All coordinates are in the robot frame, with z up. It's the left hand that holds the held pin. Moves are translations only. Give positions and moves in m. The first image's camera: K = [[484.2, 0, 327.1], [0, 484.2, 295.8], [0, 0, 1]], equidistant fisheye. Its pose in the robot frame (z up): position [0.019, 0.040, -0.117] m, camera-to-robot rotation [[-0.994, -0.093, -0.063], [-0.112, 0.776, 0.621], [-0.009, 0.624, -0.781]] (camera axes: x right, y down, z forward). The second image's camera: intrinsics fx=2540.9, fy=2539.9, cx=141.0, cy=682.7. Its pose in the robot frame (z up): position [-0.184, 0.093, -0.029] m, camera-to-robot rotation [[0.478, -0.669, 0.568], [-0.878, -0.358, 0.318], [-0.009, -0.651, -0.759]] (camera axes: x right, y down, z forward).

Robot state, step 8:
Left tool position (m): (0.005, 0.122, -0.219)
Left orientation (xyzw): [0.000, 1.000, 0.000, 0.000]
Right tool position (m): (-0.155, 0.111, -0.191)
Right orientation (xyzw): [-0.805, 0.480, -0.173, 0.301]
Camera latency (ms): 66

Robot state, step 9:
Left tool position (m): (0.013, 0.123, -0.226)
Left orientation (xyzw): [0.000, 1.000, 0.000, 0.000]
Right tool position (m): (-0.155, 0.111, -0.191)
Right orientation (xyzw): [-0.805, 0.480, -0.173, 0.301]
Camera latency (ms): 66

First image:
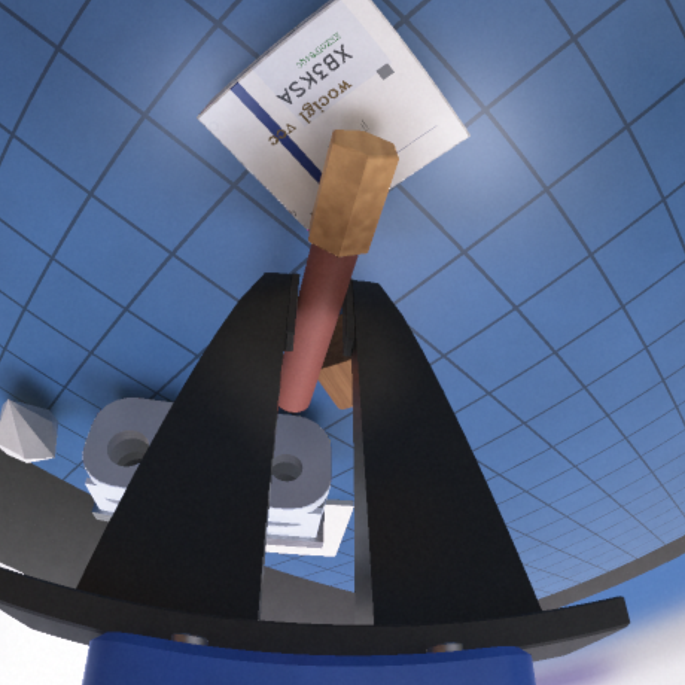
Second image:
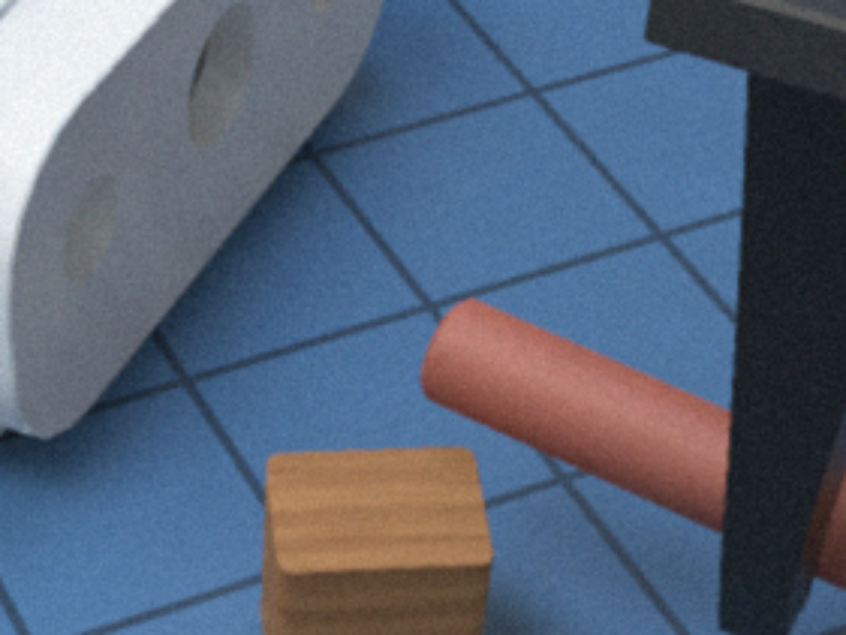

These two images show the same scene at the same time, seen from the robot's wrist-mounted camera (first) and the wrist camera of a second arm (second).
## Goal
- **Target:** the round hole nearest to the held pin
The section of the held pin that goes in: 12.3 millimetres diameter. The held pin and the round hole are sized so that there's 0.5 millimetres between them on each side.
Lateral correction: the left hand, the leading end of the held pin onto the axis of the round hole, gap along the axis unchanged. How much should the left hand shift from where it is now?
(0.000, 0.000, 0.000)
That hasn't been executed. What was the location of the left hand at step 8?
(0.005, 0.122, -0.219)
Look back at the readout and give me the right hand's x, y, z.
(-0.155, 0.111, -0.191)
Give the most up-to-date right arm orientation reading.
[-0.805, 0.480, -0.173, 0.301]
